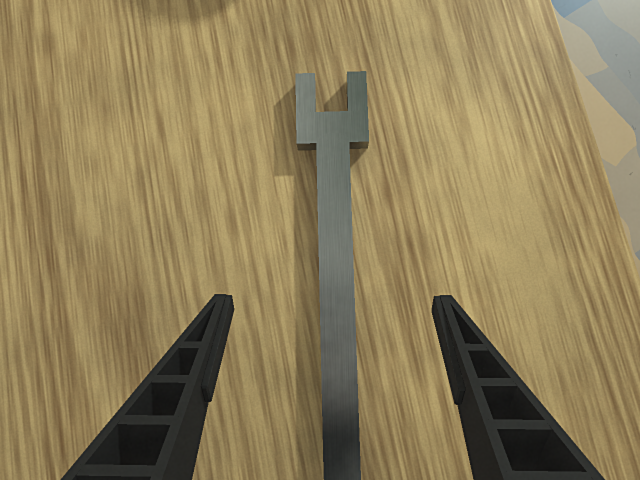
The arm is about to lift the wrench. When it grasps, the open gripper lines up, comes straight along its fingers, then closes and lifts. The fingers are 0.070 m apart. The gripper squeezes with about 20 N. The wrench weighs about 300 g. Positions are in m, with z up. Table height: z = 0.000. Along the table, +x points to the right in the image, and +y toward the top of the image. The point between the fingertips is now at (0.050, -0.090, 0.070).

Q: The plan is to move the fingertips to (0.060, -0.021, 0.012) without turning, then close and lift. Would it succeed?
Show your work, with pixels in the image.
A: Open fingertips: (281, 167) and (421, 166)
Their height above the table: 0.012 m
Way in: clear.
The fingers overlap it by 0.001 m from their tips.
They meet a corner or a slope.
That's too steep for friction to hold.
Answer: No.
